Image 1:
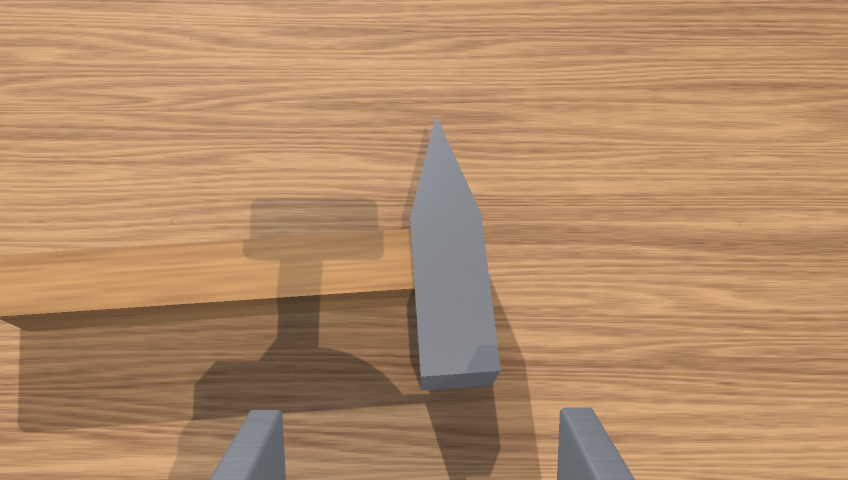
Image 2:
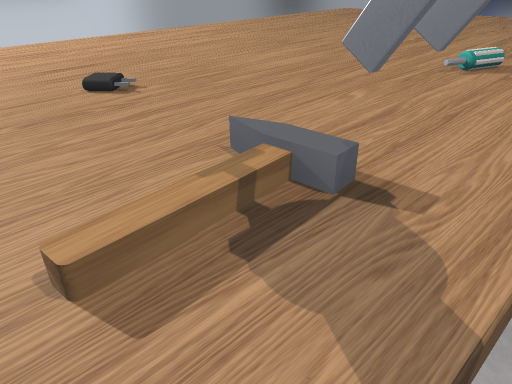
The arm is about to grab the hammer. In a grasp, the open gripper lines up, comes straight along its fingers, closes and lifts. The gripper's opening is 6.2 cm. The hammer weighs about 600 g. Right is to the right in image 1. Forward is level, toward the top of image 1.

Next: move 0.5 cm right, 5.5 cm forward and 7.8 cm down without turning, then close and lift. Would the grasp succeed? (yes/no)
yes

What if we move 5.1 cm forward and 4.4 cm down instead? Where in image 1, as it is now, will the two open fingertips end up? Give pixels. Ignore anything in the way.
(327, 295) and (515, 294)

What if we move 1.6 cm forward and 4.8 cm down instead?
(322, 408) and (520, 407)

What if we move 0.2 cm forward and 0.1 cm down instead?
(287, 442) and (555, 440)
